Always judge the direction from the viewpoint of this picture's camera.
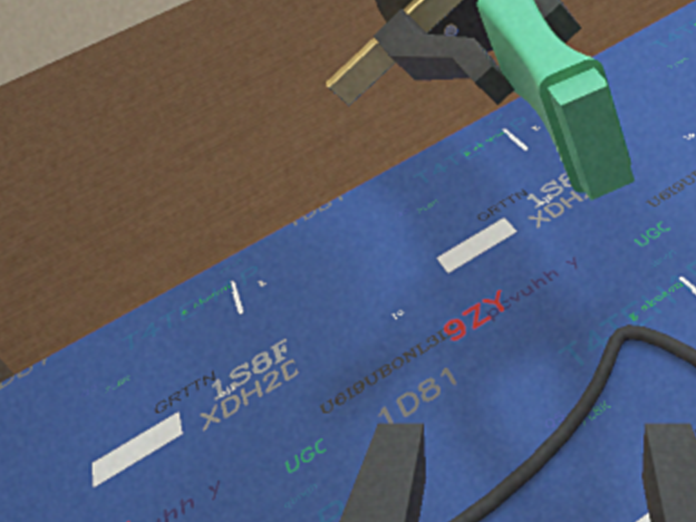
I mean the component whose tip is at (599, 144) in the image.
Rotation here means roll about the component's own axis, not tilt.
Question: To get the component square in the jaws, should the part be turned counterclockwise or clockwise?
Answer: Counterclockwise
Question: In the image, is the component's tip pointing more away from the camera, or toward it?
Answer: Toward
